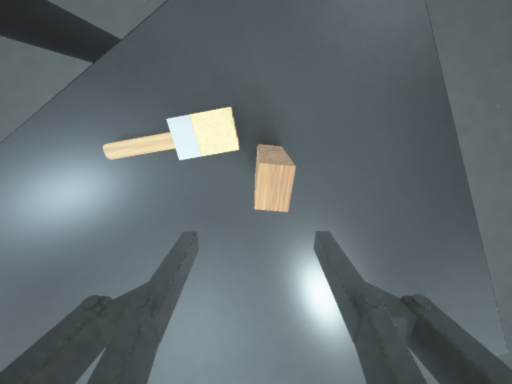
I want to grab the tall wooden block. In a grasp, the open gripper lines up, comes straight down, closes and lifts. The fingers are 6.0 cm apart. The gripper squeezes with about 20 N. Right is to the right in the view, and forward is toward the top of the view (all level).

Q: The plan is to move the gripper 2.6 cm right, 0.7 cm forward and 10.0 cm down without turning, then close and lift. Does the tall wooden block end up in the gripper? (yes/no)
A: yes
